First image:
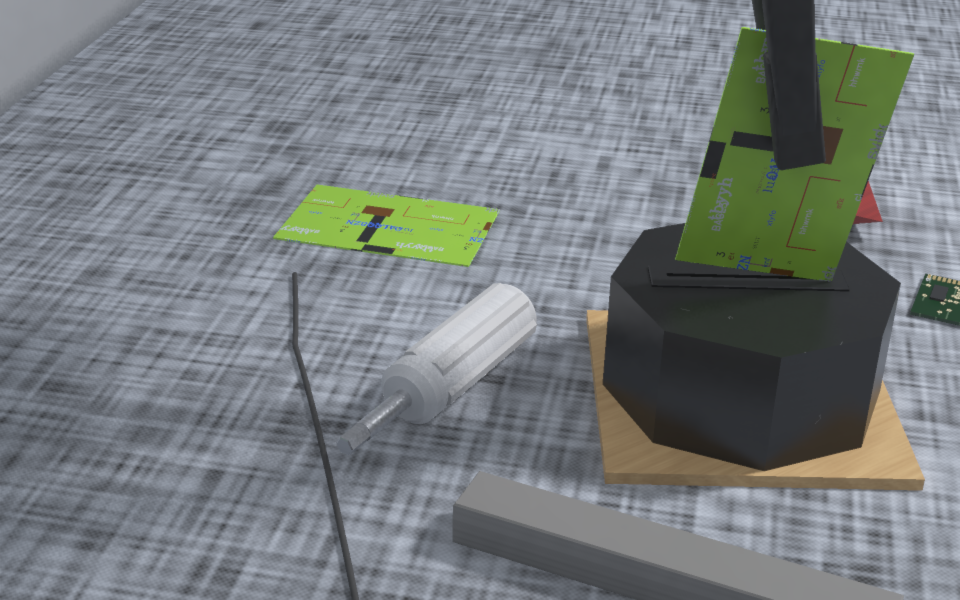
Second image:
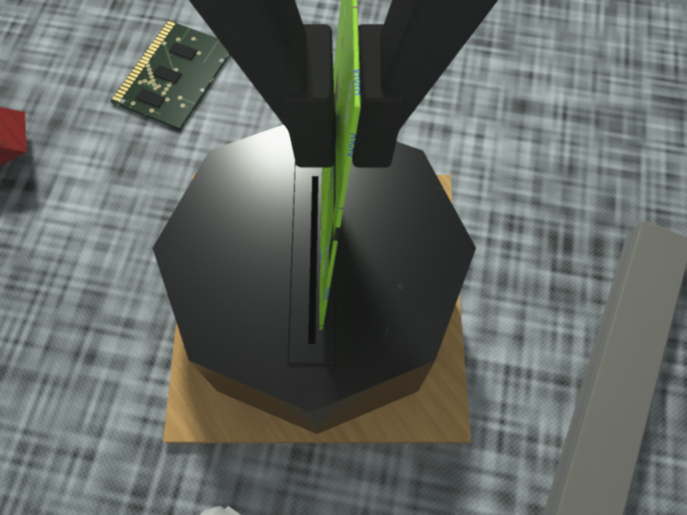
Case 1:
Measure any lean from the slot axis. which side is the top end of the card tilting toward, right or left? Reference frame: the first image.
right

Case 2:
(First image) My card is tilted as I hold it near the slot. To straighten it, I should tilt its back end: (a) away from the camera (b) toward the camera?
a

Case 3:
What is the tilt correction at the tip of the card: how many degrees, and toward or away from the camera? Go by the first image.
4° toward the camera

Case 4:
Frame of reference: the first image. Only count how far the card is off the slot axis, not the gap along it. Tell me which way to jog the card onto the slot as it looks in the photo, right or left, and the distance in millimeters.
Left, 1.6 millimeters

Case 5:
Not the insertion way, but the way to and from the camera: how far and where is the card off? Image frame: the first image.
2.3 mm too close to the camera

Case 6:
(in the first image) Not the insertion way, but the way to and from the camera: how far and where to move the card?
2.3 mm farther from the camera

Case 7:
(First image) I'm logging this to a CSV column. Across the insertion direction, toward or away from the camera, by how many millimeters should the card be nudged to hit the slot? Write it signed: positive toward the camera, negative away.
-2.3
